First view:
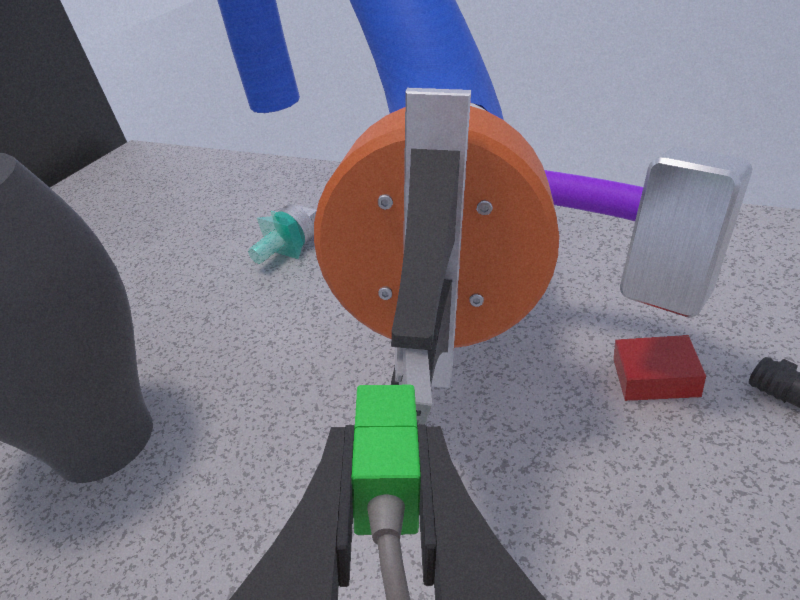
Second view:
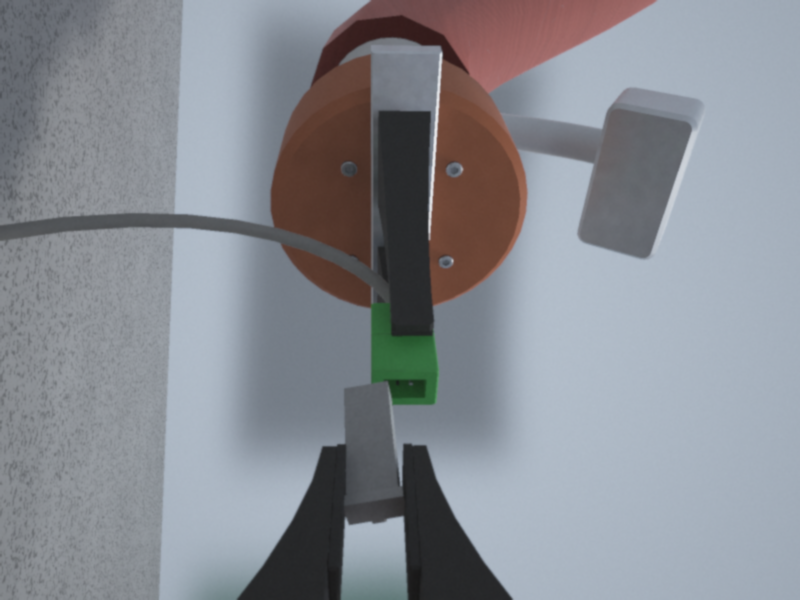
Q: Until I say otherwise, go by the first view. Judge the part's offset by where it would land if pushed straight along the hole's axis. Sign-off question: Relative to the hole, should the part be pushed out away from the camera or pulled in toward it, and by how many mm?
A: In toward the camera, 8 mm
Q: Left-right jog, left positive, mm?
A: 6 mm
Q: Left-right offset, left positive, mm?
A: -6 mm
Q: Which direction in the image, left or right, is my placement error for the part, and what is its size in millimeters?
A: Right, 6 mm
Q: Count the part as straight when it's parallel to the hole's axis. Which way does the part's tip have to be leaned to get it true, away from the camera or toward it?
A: Toward
